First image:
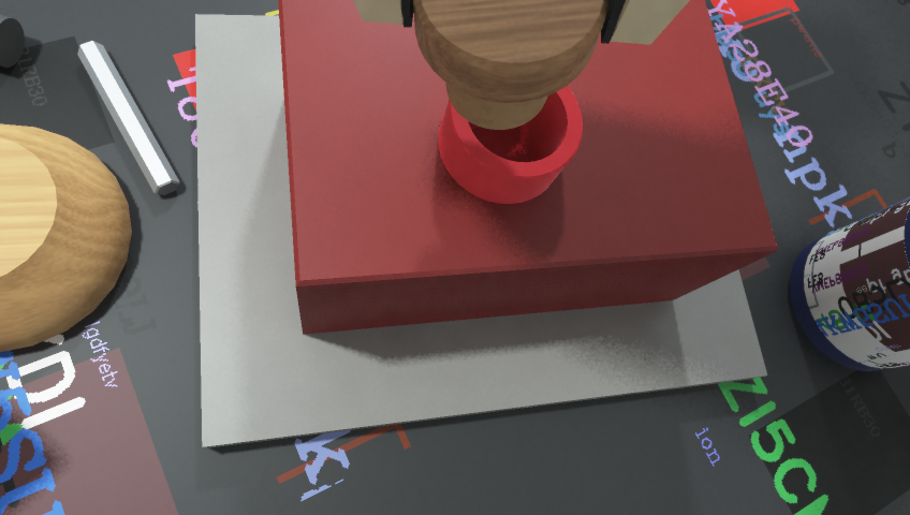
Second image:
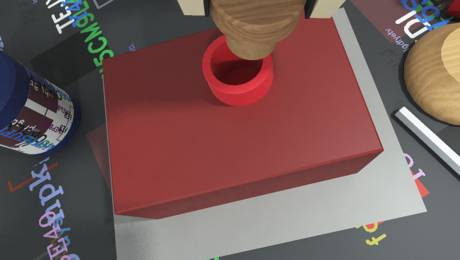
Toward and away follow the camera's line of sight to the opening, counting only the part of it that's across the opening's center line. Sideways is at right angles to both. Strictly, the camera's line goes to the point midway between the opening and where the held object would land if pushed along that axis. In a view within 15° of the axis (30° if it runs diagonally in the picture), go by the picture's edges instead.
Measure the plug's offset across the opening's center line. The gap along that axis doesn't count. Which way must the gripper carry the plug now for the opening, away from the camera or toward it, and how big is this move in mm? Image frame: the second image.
Toward the camera, 1 mm.

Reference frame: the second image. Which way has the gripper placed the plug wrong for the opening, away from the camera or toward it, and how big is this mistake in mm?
Away from the camera, 1 mm.

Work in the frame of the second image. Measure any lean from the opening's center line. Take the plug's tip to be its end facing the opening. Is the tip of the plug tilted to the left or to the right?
The tip is tilted to the left.

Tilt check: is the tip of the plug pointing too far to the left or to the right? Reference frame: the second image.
left

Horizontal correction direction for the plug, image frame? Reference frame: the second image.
left

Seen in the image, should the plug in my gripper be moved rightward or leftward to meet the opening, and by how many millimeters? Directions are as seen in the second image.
Leftward, 8 mm
